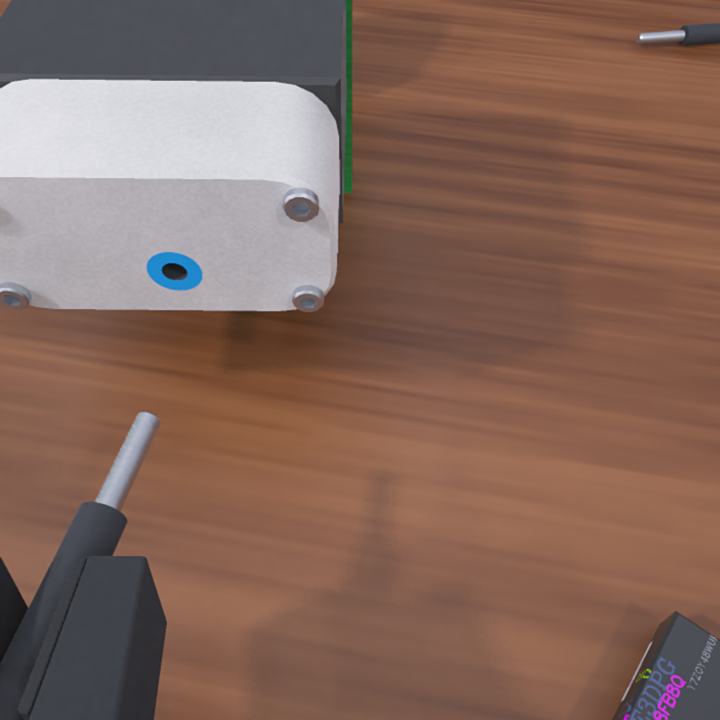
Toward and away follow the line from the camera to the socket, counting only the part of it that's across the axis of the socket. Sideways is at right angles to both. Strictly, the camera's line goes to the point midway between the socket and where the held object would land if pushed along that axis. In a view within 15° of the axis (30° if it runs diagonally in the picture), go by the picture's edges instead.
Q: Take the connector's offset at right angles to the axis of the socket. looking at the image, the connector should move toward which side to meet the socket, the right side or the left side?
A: the left side

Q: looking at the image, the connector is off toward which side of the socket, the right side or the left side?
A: the right side

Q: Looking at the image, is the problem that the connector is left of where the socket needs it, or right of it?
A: It's right of it.

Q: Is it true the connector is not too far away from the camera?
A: No

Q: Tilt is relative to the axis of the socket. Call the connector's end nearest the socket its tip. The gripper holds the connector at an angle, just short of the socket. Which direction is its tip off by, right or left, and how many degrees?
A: Right, 11 degrees
